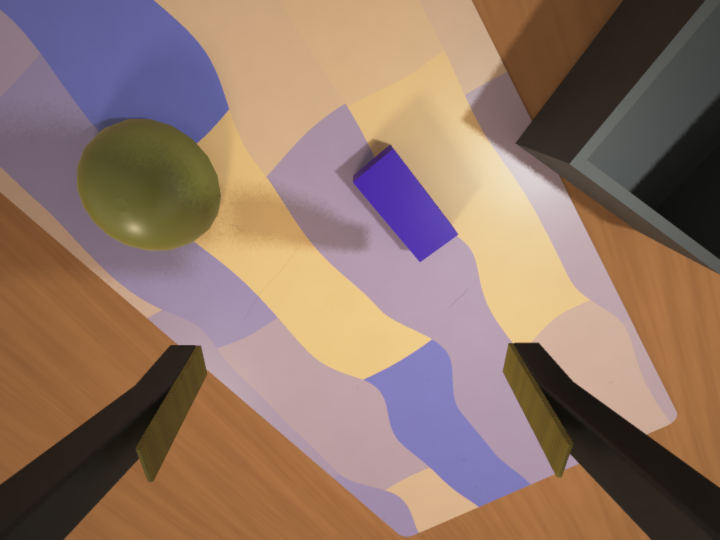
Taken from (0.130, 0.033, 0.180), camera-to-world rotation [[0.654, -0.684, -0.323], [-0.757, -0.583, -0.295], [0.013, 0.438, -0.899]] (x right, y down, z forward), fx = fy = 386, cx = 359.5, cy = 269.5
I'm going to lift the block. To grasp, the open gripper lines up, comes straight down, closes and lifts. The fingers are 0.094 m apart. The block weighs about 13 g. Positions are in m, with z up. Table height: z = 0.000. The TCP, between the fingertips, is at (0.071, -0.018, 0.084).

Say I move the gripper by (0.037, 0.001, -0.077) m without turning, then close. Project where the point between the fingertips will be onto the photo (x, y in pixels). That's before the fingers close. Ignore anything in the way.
(406, 199)

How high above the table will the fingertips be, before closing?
0.007 m

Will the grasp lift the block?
Yes
